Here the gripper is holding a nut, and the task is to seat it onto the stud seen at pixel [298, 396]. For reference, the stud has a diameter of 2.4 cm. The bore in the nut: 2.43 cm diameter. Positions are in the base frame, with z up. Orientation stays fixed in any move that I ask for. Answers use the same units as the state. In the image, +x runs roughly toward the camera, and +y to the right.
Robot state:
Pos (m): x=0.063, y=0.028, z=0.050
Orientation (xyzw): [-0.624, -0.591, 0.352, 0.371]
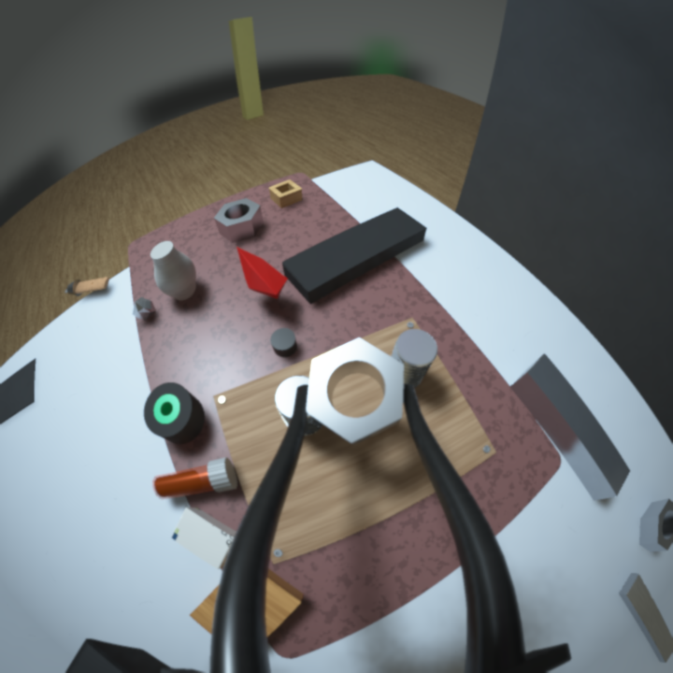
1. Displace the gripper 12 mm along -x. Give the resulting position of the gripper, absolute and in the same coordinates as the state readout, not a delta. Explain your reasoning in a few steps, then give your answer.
Now at x=0.063, y=0.028, z=0.050
Move by x=-0.012, y=0.000, z=0.000
x: 0.063 - 0.012 = 0.051
y: 0.028 + 0.000 = 0.028
z: 0.050 + 0.000 = 0.050
Answer: x=0.051, y=0.028, z=0.050
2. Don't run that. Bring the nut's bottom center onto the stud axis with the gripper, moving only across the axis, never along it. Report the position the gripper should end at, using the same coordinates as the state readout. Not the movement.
x=0.060, y=-0.001, z=0.050
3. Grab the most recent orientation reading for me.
[-0.624, -0.591, 0.352, 0.371]
